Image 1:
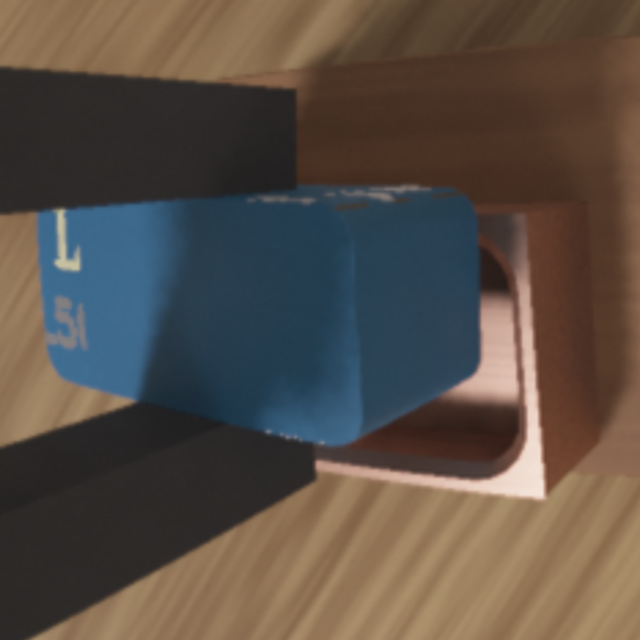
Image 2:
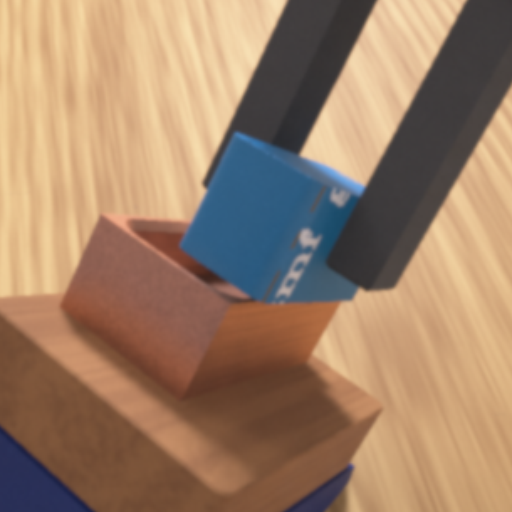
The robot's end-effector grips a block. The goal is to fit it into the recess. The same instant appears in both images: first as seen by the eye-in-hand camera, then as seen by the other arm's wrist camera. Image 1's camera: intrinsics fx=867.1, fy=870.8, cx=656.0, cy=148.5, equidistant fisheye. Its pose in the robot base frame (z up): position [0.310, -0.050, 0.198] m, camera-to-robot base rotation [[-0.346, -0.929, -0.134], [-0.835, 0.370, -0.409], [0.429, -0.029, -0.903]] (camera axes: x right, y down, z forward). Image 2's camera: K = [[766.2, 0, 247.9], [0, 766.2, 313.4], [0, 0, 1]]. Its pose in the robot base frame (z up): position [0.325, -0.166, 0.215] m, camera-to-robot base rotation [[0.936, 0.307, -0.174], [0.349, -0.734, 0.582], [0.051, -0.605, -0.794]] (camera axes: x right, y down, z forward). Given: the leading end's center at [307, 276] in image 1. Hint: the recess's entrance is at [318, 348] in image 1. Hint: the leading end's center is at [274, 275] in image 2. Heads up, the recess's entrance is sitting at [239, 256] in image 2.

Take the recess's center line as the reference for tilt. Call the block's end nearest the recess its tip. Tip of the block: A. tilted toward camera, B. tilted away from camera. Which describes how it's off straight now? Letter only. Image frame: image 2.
A
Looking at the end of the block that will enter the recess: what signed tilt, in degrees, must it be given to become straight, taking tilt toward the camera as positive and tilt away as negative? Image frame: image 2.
-2°
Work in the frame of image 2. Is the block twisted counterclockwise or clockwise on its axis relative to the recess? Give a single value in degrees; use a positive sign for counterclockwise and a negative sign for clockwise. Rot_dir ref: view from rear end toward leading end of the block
-2
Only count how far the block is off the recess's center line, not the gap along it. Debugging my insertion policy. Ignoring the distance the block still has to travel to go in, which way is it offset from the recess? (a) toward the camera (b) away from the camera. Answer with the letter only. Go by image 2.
a
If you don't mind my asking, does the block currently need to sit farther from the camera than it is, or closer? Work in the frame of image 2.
farther
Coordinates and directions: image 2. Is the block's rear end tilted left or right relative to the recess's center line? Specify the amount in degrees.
0°
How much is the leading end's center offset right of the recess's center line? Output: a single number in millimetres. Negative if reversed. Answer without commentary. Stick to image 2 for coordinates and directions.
9.6
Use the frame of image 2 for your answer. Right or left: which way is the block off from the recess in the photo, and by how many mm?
Right, 9.6 mm
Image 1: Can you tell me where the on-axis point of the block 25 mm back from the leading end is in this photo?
[180, 303]
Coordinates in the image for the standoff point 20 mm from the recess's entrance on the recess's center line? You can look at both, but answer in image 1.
[225, 379]
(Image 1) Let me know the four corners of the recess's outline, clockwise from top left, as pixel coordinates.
[165, 239], [501, 241], [517, 471], [185, 425]
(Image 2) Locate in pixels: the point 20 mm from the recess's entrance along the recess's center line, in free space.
[276, 184]
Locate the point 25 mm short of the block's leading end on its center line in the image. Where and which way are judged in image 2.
[323, 182]
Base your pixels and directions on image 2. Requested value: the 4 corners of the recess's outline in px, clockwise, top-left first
[121, 221], [248, 229], [333, 284], [226, 294]
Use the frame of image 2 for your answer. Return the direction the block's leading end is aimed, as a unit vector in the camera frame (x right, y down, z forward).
[-0.45, 0.85, 0.27]
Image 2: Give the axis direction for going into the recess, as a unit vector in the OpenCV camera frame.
[-0.45, 0.84, 0.30]
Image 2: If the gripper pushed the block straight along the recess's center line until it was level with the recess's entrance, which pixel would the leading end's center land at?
[272, 278]
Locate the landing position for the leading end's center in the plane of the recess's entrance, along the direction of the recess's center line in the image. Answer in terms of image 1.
[311, 275]
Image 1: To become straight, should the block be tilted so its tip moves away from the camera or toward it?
It should be tilted so its tip moves away from the camera.
